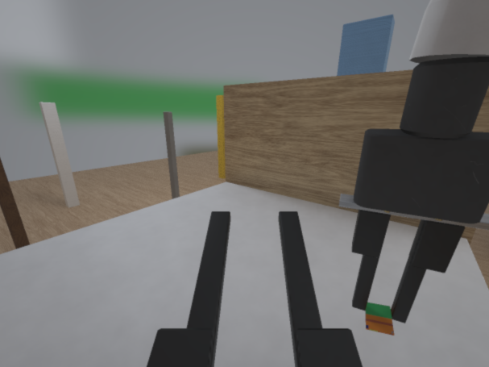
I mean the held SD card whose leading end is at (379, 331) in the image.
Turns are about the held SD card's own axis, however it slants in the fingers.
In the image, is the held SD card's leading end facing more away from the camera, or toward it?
Toward

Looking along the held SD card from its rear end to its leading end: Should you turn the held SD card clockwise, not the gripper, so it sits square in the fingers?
No

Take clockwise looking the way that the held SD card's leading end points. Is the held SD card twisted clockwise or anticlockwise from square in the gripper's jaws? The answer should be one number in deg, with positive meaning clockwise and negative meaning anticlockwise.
10
